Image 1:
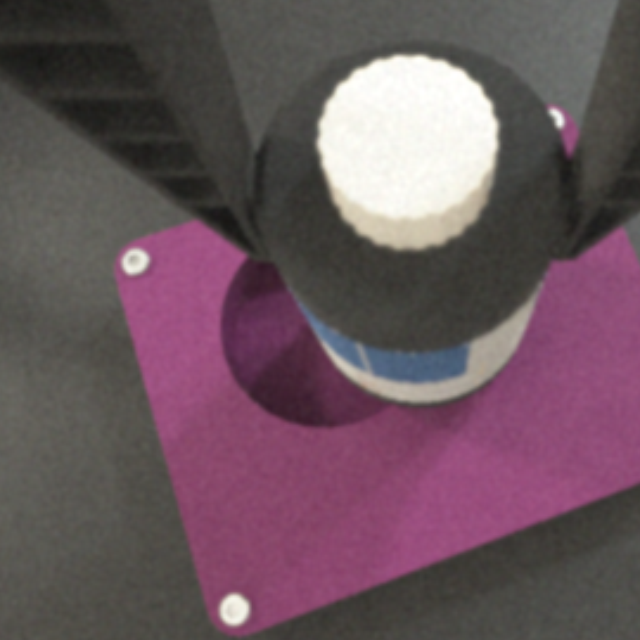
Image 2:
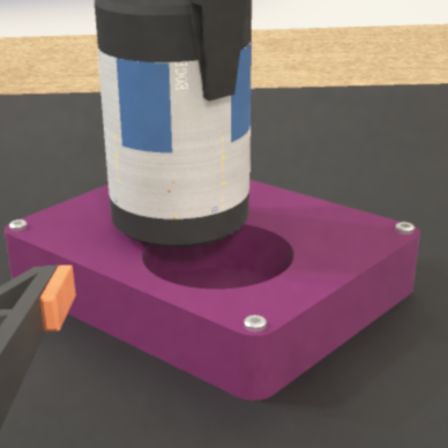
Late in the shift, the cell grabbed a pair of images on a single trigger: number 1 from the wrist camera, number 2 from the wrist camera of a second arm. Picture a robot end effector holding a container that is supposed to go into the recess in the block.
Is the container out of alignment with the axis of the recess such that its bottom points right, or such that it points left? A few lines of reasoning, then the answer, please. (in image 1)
Bottom at (421, 306)
50 mm back along its center line: (415, 228)
If it were straight, that would be at (424, 232)
The difference has a component of 9.1 px left
At about 6.03 px/mm, that's 9.1 / 6.03 = 1.5 mm
Its tail end leans asin(1.5 / 50) = 2° that way, so its bottom points right
Final answer: Right
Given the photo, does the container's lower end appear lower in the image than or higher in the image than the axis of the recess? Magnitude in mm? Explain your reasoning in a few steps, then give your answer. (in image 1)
Bottom at (421, 306), recess at (326, 320)
Gap along the axis ≈ 4.4 mm
Pushed straight in, it lands at (421, 310)
Its miss has a component of 9.4 px up in the image
Scale that way ≈ 4.3 px/mm
Offset = 9.4 / 4.3 = 2.2 mm
Final answer: Higher, 2.2 mm
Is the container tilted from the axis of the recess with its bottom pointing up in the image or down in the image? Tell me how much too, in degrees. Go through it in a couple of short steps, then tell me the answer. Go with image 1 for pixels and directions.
Bottom at (421, 306)
50 mm back along its center line: (415, 228)
If it were straight, that would be at (424, 232)
The difference has a component of 4.8 px up in the image
At about 5.7 px/mm, that's 4.8 / 5.7 = 0.8 mm
Its tail end leans asin(0.8 / 50) = 1° that way, so its bottom points down in the image
Final answer: Down, 1°
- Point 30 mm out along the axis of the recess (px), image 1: (311, 284)
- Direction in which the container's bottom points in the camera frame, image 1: [0.03, 0.30, 0.95]
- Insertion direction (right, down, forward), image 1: [0.00, 0.29, 0.96]
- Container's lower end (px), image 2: (180, 218)
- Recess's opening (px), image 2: (217, 253)
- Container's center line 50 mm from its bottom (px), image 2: (175, 68)
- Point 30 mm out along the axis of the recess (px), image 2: (216, 162)
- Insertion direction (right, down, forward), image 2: [0.04, 0.86, 0.50]
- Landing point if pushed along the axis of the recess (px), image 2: (180, 230)
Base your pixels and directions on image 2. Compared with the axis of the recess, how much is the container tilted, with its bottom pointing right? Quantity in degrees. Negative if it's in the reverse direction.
0
